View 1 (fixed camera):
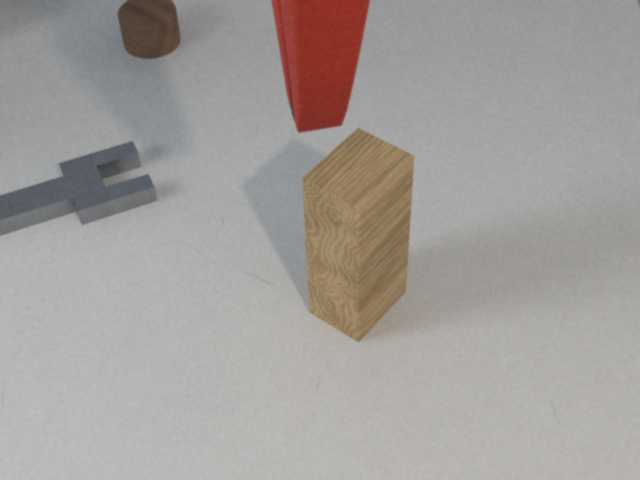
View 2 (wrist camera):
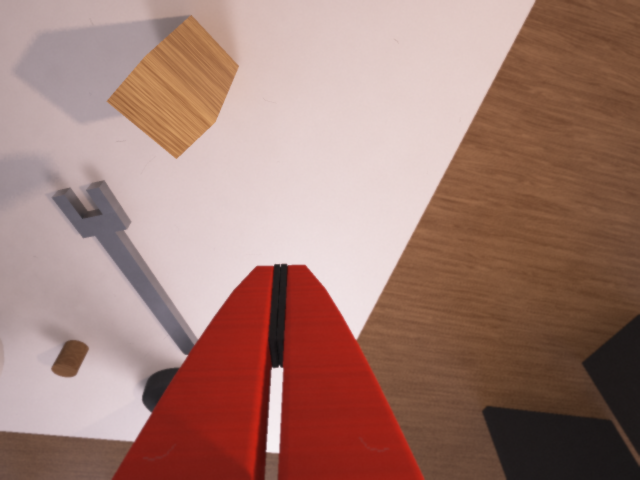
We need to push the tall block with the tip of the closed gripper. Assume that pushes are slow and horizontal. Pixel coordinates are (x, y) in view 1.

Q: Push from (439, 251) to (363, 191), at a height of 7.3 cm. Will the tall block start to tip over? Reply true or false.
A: true
